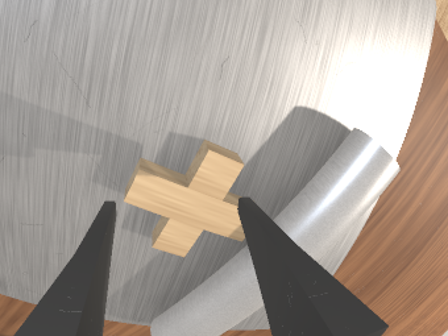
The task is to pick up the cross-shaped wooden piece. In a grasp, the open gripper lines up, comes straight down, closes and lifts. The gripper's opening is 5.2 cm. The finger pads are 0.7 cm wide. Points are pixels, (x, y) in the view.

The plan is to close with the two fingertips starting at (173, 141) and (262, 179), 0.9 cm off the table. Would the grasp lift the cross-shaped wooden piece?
Yes.
